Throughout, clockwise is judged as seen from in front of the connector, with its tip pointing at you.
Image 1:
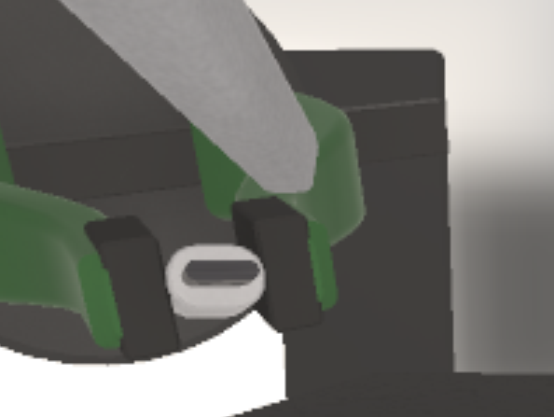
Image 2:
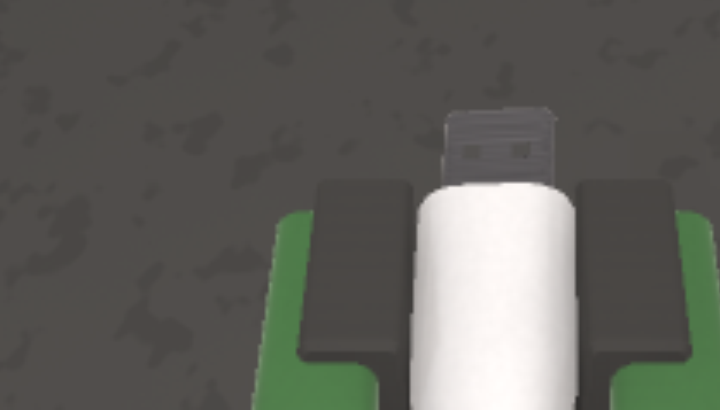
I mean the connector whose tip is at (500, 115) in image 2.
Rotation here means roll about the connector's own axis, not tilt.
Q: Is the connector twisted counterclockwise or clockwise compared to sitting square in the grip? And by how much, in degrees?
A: Clockwise, 10 deg
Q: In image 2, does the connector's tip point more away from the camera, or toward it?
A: Away
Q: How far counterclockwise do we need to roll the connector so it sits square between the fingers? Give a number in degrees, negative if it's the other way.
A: 10
